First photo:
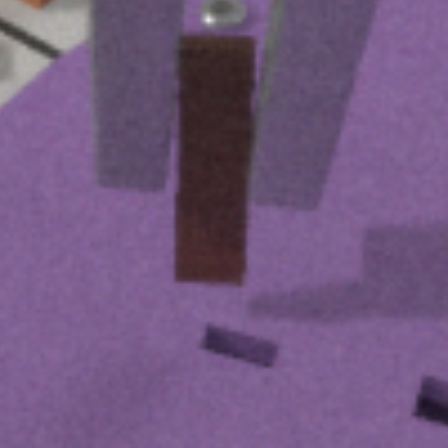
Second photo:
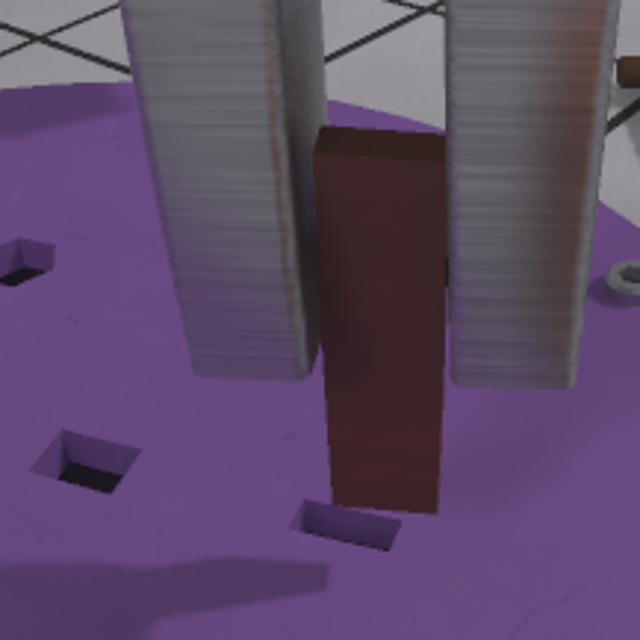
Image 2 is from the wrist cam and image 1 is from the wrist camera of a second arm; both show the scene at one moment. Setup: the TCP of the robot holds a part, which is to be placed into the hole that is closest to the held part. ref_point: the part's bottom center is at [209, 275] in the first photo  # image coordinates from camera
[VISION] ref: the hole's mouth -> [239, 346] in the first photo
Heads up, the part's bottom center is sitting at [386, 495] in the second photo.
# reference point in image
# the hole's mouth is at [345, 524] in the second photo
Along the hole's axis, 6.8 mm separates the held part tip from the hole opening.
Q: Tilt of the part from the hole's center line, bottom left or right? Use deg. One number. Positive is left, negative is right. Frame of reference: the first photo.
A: -3
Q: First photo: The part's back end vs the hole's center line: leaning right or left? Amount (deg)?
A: 3 degrees left
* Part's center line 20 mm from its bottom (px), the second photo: [384, 283]
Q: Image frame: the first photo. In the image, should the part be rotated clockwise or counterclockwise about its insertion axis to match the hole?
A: clockwise
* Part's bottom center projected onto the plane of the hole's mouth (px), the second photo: [390, 561]
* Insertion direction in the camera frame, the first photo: [0.01, 0.73, 0.68]
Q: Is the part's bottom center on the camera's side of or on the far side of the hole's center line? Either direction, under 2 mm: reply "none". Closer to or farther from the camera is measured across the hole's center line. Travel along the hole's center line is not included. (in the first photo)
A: Far side
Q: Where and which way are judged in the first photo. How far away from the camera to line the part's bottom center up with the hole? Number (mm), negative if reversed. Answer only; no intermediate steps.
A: -3.4
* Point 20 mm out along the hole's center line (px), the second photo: [327, 313]
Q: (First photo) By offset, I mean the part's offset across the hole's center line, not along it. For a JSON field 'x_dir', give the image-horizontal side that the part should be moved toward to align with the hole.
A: right
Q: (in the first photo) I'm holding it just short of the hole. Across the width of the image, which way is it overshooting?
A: To the left.
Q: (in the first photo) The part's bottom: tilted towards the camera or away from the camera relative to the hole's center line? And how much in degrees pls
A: 7 degrees towards
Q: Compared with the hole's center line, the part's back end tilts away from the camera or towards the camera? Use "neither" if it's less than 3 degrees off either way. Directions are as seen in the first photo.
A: Away
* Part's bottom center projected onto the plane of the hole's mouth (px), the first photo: [205, 317]
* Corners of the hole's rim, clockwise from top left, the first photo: [207, 323], [281, 344], [273, 368], [198, 347]
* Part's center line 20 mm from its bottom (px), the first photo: [215, 124]
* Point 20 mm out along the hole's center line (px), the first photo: [254, 218]
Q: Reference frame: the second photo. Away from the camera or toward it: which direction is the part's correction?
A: Away from the camera.
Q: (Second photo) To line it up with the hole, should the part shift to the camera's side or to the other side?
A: the other side
